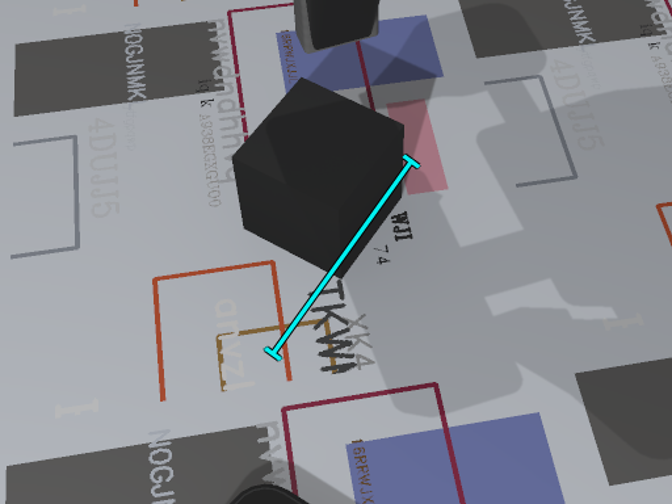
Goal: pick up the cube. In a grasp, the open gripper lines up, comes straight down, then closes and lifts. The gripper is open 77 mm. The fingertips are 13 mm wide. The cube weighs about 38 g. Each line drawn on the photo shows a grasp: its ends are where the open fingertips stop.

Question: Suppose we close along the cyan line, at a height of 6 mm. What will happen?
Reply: It's held firmly, and lifts cleanly.
